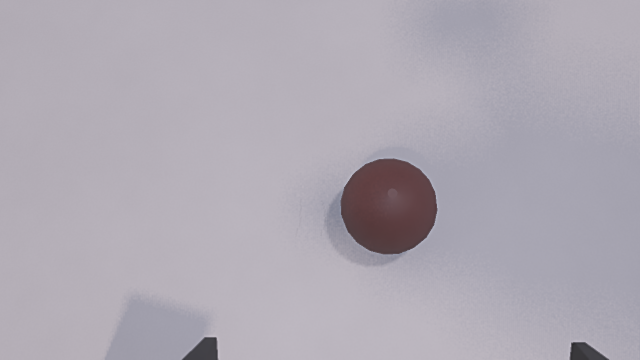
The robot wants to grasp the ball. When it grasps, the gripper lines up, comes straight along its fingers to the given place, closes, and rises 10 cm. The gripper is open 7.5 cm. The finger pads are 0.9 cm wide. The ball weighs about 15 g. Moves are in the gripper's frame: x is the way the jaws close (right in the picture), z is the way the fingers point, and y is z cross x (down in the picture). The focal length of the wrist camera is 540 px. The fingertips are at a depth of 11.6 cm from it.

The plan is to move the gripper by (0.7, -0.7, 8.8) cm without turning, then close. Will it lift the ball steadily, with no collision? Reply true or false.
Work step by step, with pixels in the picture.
Open fingertips: (288, 210) and (492, 211)
Their height above the table: 2.2 cm
Way in: clear.
The fingers overlap it by 1.3 cm from their tips.
Width at the pads: 3.4 cm
Once gripped, the pads press on it about 15° from head-on.
Weight: about 15 g
Center of mass: (388, 206)
The pads can hold that.
Answer: true
